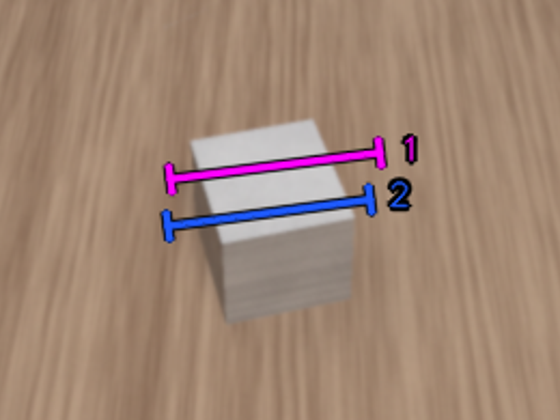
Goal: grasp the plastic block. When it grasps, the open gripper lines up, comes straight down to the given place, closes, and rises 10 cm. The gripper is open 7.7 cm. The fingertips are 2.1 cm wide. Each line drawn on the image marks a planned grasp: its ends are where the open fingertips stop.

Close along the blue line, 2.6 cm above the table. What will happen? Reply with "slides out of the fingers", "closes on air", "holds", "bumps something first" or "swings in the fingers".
holds
